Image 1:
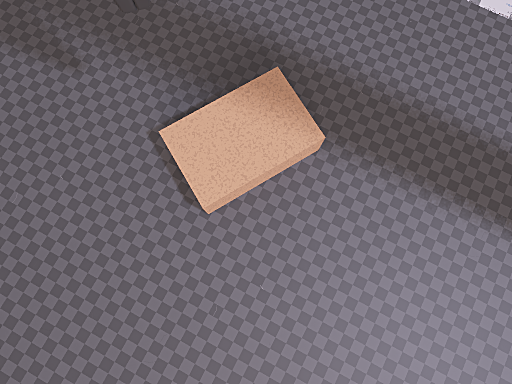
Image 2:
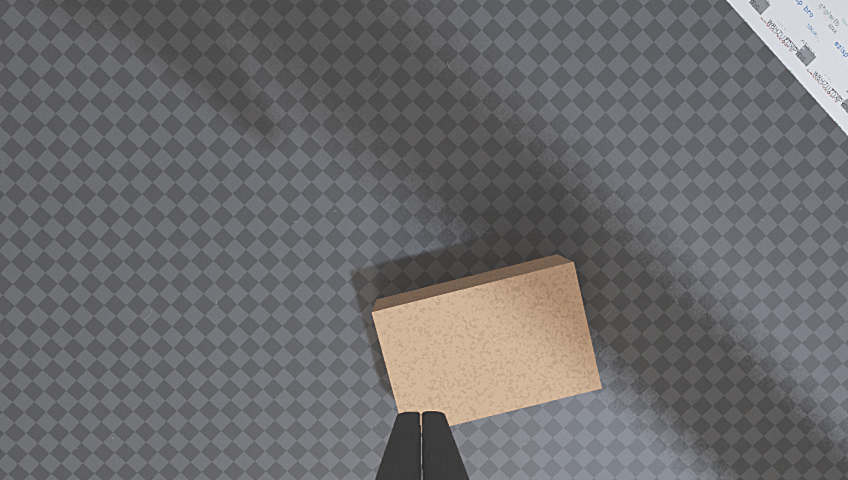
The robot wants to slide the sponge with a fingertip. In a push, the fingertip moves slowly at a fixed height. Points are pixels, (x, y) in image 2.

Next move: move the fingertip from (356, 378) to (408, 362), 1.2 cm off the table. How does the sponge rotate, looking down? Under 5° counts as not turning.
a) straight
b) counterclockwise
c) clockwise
a
